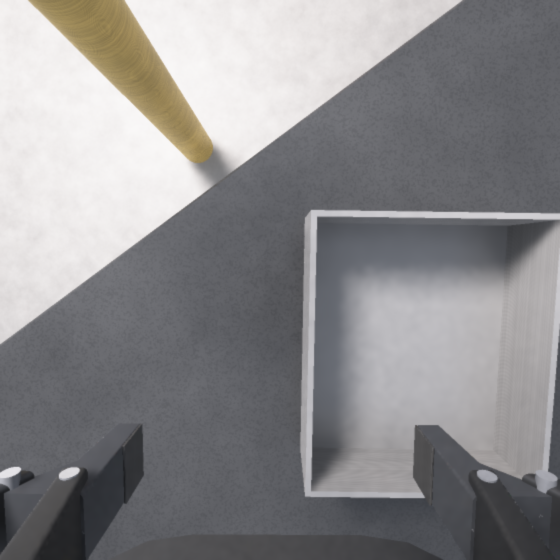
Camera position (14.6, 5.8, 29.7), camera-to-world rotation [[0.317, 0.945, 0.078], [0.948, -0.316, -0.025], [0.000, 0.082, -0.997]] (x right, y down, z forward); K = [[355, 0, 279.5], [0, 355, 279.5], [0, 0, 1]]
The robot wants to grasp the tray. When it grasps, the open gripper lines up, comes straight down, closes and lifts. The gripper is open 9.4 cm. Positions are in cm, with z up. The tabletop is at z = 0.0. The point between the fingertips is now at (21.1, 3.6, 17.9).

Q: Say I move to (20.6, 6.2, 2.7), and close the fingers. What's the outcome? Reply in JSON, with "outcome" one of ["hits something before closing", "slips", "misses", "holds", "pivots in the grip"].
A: {"outcome": "holds"}

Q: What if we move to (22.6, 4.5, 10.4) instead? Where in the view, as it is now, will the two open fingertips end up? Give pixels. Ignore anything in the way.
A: (219, 393) and (386, 394)

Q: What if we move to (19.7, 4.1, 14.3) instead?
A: (173, 370) and (383, 371)

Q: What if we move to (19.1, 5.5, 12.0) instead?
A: (209, 335) and (394, 337)

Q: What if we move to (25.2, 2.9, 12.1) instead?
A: (200, 461) and (381, 462)

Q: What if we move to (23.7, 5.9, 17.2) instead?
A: (232, 482) and (484, 483)

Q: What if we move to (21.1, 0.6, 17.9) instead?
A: (61, 475) and (330, 477)

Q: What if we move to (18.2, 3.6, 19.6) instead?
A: (86, 390) and (406, 392)
